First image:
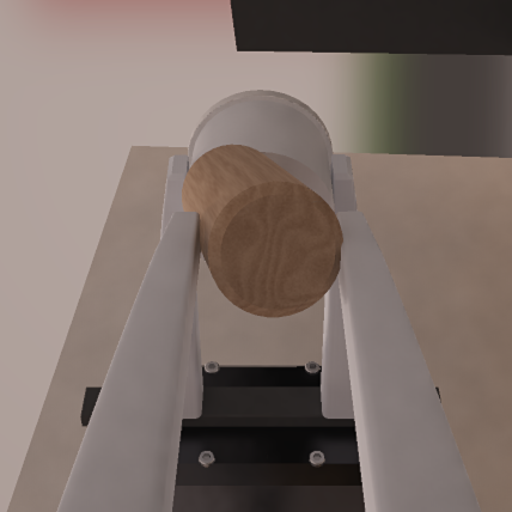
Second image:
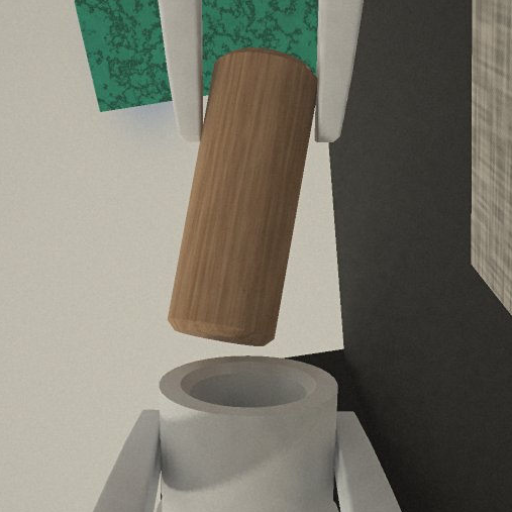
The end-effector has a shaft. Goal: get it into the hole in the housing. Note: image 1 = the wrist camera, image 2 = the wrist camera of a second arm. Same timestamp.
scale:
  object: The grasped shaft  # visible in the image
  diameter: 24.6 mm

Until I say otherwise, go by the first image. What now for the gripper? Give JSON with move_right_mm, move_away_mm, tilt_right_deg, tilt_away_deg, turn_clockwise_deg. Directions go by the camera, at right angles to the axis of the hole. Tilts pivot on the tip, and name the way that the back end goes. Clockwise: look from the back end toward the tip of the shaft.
{"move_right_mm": 7.1, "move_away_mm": 10.8, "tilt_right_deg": -9, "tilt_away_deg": 21, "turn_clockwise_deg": 0}
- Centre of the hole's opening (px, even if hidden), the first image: [259, 218]
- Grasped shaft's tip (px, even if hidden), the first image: [231, 194]
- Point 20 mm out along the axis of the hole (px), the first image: [259, 264]
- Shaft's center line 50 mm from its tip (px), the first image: [266, 236]
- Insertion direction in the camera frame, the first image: [0.01, -0.43, 0.90]
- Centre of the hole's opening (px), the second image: [248, 382]
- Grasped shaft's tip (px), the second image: [219, 338]
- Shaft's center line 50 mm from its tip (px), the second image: [257, 124]
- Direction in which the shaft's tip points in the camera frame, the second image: [-0.17, 0.98, -0.06]
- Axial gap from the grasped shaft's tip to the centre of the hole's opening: 6.6 mm
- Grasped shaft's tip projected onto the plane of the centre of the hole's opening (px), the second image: [219, 366]
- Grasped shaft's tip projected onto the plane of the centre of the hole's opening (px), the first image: [232, 180]

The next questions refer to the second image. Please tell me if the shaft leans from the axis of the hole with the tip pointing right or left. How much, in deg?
Left, 10.0°

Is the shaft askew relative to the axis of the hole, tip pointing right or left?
Left

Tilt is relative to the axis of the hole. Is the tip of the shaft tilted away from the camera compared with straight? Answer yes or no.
no

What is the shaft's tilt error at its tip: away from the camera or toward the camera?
The tip is off by 20.5° toward the camera.
